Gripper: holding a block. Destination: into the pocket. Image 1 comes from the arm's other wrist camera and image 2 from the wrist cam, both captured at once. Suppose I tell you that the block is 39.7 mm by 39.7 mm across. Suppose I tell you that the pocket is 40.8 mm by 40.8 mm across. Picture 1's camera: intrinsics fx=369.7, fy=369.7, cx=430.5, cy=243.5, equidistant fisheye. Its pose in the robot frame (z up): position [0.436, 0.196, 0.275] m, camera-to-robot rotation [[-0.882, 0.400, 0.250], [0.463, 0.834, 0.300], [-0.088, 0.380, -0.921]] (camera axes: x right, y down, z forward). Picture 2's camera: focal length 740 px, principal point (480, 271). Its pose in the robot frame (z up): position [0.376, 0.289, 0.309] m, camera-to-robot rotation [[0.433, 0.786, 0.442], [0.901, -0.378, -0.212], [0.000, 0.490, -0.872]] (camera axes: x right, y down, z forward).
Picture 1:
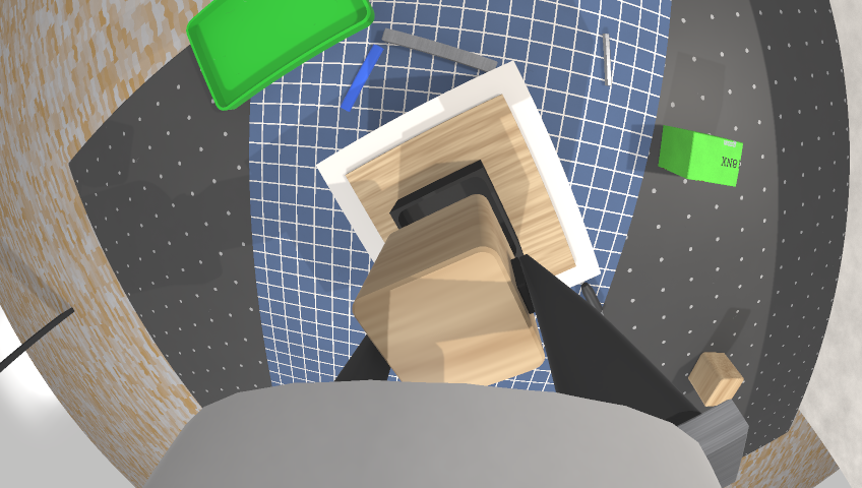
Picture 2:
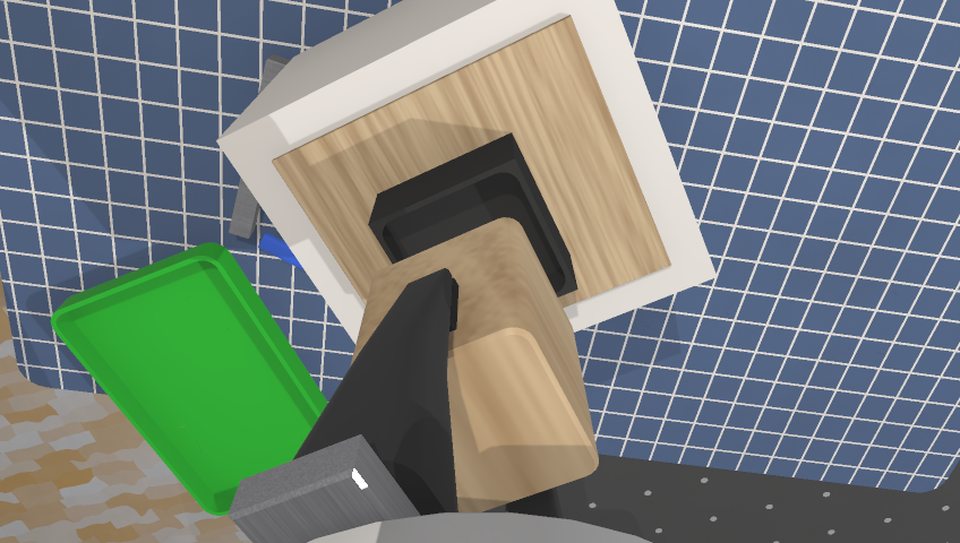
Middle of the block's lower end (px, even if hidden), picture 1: (456, 259)
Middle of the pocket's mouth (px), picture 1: (458, 235)
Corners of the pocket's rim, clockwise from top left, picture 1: (394, 214), (480, 172), (519, 255), (437, 290)
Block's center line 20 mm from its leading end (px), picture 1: (454, 286)
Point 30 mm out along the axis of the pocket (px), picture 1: (456, 265)
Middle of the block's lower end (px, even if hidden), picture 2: (474, 306)
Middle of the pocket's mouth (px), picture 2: (475, 257)
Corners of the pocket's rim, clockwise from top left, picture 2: (376, 227), (511, 166), (570, 287), (443, 338)
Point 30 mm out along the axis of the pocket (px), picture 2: (475, 316)
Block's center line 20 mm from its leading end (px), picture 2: (474, 353)
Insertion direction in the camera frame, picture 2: [0.00, -0.49, 0.87]
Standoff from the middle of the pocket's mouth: 25.4 mm
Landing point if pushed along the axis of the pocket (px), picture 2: (475, 258)
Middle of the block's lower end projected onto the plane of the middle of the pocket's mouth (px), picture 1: (457, 235)

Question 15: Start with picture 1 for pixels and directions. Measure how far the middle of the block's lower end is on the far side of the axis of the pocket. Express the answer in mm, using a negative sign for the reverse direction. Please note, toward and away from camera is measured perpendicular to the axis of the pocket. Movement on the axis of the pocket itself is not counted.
-0.1
